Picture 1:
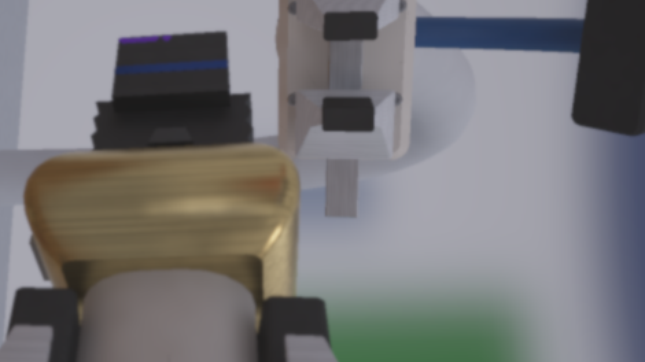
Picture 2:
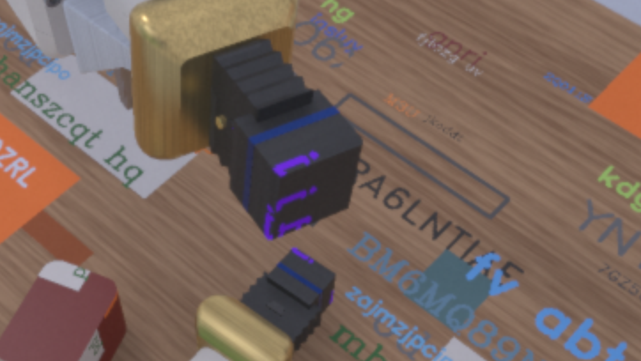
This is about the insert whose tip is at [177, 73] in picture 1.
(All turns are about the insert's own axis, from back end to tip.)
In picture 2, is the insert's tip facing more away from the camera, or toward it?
Toward

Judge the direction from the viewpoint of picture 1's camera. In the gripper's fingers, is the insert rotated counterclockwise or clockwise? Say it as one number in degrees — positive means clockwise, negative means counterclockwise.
-7
